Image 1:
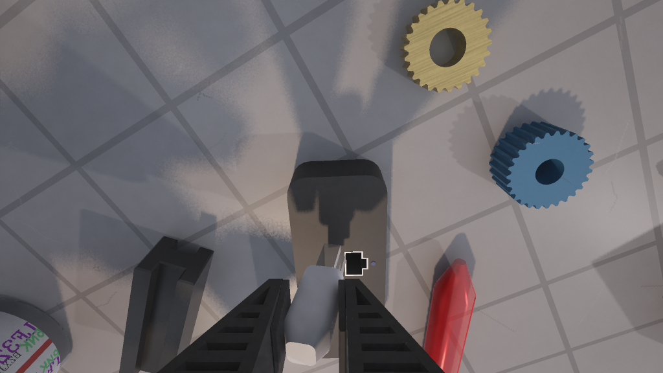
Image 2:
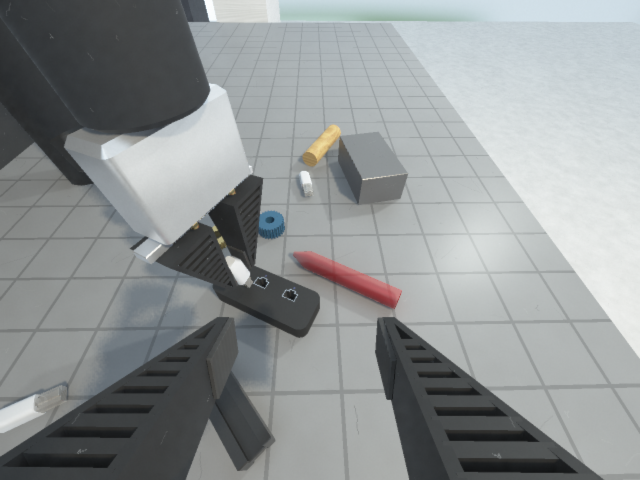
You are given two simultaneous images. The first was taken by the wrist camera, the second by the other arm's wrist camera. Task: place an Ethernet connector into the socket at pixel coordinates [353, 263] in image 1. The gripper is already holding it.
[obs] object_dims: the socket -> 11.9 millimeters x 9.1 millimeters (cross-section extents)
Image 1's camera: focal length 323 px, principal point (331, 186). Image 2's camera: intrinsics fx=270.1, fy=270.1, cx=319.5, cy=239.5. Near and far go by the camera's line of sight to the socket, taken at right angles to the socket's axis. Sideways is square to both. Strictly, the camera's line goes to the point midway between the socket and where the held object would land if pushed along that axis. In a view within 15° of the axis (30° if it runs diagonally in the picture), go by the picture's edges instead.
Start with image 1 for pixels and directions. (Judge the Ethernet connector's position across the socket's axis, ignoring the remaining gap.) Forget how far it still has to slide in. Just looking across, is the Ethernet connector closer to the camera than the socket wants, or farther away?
closer

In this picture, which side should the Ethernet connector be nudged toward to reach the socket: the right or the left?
It should be nudged toward the right.

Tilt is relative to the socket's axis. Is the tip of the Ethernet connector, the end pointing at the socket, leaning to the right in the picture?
Yes

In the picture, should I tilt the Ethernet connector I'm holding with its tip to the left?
Yes
